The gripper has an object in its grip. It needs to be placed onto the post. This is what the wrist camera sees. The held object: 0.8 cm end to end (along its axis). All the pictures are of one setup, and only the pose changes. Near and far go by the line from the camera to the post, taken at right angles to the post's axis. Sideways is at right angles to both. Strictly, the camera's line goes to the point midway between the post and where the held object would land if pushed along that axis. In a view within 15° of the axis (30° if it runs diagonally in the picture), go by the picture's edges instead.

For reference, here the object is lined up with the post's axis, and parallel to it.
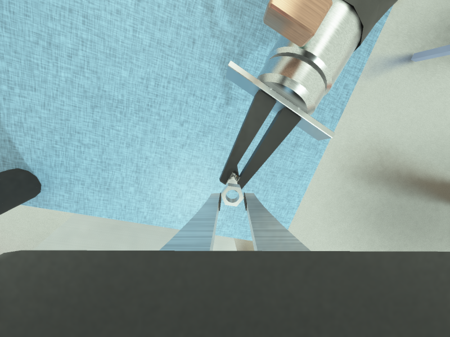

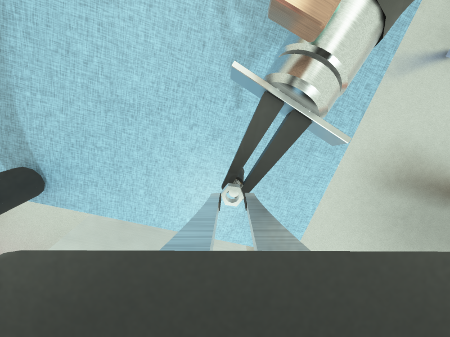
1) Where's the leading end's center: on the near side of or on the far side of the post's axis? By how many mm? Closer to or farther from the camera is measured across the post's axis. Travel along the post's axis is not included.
near side, 3.4 mm

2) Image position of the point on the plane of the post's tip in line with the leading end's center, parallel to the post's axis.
(233, 188)

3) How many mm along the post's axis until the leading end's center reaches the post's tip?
Hard to tell at this size: probably 9 to 27 mm. A closer look would settle it.

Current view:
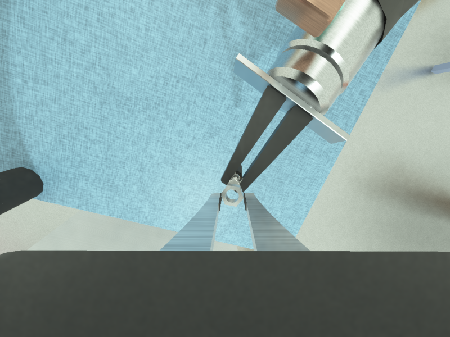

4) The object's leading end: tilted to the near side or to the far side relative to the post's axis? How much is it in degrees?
far side, 2°

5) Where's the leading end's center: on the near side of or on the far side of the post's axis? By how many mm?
far side, 4.2 mm

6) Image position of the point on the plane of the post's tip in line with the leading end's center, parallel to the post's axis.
(233, 189)

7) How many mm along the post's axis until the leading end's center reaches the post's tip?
Hard to tell from nearly end-on: probably 9 to 26 mm. A look from the side would help.

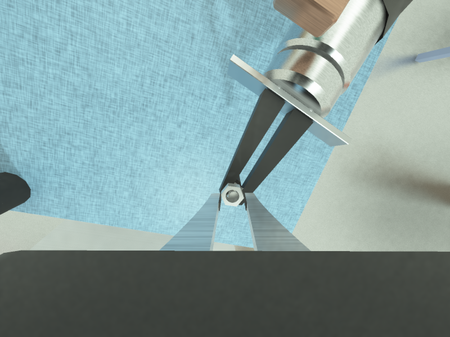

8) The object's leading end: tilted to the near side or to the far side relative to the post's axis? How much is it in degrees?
0°

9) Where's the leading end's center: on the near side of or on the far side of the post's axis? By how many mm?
near side, 3.8 mm

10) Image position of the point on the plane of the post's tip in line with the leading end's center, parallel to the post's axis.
(232, 192)

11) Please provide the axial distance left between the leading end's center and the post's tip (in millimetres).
0.2 mm

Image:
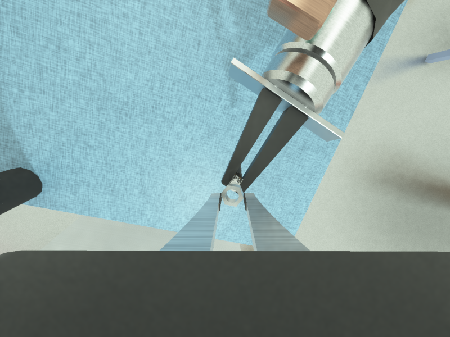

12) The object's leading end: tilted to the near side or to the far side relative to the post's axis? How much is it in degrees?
far side, 3°

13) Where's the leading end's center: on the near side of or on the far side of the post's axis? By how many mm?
far side, 1.4 mm

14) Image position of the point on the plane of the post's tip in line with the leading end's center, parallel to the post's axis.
(233, 187)

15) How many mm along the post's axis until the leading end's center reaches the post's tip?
Hard to tell at this size: probably 13 to 31 mm. A closer look would settle it.

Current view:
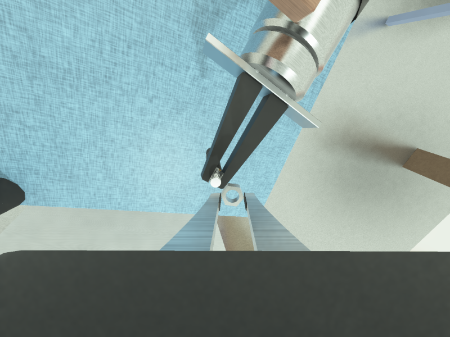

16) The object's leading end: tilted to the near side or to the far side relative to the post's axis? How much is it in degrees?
far side, 11°

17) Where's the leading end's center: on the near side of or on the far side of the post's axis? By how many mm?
far side, 5.4 mm

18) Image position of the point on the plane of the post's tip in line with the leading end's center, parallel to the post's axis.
(230, 185)

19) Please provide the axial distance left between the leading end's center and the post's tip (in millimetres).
13.7 mm

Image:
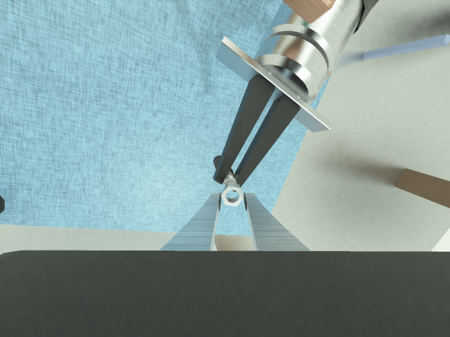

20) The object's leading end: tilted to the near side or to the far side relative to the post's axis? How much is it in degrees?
far side, 3°

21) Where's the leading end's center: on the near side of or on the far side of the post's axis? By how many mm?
far side, 6.2 mm

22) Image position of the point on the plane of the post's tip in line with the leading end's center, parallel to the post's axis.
(231, 191)

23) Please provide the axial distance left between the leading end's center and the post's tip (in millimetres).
3.1 mm

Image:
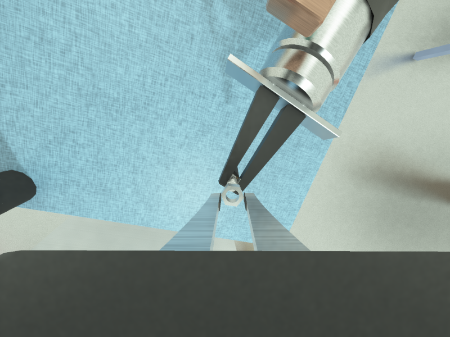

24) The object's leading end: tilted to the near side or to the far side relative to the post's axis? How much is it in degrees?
far side, 3°

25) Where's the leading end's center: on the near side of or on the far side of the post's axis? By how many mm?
far side, 1.5 mm

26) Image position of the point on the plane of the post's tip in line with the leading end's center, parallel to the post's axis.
(232, 188)

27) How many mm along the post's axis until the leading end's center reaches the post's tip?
Hard to tell at this size: probably 10 to 28 mm. A closer look would settle it.
